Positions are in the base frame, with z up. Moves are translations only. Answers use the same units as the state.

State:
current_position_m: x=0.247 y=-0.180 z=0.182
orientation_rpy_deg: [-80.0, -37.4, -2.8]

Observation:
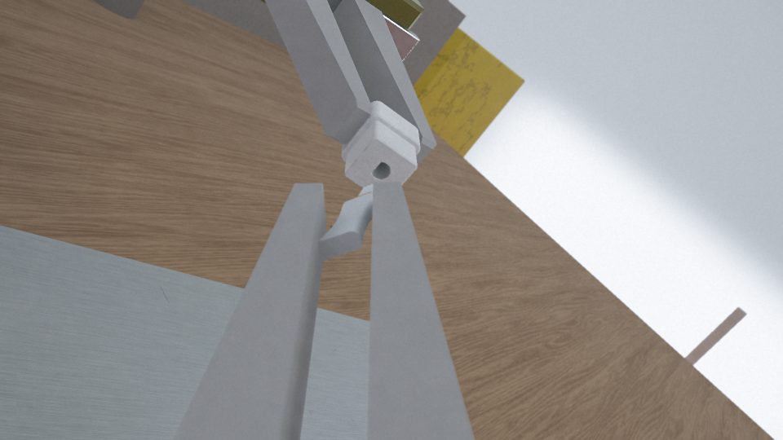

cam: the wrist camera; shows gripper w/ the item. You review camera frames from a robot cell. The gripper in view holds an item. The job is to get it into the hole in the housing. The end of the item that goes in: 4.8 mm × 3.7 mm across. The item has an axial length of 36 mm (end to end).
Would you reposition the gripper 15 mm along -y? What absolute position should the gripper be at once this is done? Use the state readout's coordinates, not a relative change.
x=0.247 y=-0.195 z=0.182
